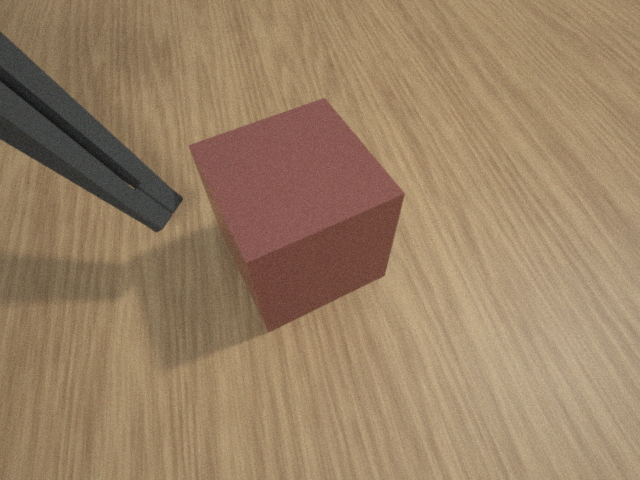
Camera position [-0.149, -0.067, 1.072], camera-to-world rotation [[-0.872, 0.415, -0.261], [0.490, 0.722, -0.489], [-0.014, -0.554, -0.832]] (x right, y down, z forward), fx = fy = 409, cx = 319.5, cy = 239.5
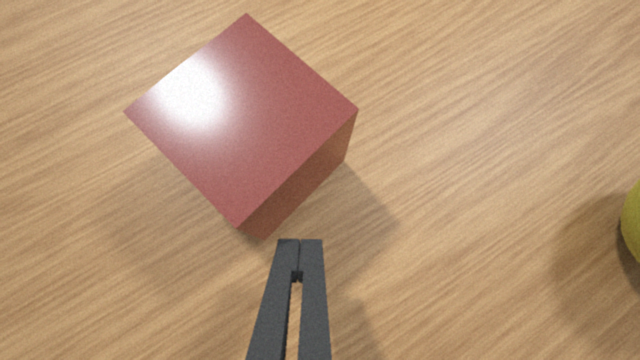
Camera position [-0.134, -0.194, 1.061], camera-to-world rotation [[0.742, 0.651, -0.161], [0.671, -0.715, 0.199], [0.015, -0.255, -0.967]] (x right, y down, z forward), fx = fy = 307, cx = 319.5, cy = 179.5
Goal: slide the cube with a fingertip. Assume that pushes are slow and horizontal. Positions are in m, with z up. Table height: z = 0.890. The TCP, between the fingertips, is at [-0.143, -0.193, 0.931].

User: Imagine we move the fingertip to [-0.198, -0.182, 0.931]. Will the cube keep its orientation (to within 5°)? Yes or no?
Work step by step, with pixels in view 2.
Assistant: The push goes from [300, 244] to [229, 141].
In view 2, it goes mostly up.
The center of mass is at [256, 141]. Projected to the push's height, it's at [253, 133].
The push's line passes left of the center of mass.
Pushing up, left of the center of mass, turns it clockwise.
Answer: No

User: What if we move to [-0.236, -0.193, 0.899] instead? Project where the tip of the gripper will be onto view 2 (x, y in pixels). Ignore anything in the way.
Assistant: [182, 134]

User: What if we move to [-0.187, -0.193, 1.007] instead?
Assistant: [119, 73]
